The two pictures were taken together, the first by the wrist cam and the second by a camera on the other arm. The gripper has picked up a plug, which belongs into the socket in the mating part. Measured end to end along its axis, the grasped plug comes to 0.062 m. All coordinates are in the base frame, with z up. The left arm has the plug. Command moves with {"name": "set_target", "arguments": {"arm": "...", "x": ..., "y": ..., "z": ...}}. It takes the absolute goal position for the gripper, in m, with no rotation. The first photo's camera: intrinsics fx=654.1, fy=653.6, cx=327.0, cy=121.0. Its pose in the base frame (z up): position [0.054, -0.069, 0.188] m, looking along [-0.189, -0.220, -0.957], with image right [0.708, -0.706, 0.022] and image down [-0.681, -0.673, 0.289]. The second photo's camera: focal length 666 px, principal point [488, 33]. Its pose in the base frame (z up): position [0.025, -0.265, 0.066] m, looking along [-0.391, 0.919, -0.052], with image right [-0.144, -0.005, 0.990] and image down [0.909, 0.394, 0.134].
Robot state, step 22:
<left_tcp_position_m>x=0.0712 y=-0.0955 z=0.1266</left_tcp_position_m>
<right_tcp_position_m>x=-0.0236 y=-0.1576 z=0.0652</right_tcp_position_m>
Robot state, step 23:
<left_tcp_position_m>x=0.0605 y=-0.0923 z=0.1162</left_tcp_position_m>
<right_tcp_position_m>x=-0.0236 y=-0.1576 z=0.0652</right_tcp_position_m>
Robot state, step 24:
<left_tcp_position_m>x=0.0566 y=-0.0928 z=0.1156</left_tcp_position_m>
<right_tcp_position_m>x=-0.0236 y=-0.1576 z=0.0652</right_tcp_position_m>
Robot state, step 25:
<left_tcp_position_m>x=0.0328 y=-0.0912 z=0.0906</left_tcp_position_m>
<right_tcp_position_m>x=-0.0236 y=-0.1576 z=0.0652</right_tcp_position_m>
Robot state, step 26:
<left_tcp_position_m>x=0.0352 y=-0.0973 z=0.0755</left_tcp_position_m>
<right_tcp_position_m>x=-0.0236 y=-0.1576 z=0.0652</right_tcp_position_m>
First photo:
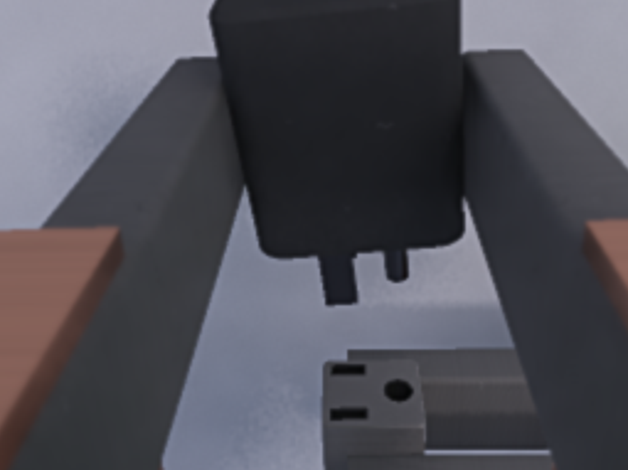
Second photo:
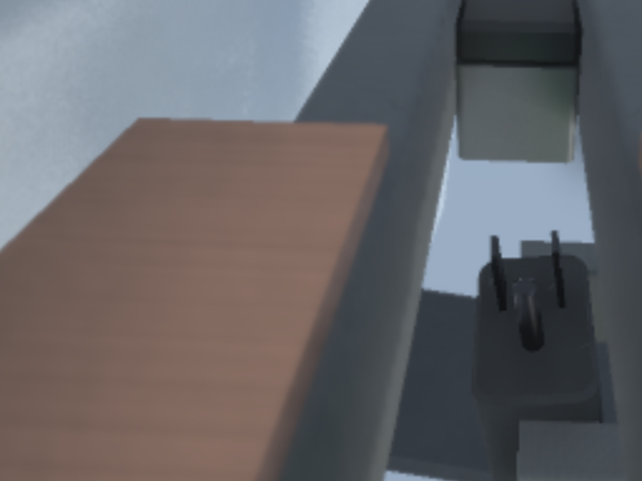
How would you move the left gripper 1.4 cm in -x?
{"name": "set_target", "arguments": {"arm": "left", "x": 0.0212, "y": -0.0973, "z": 0.0755}}
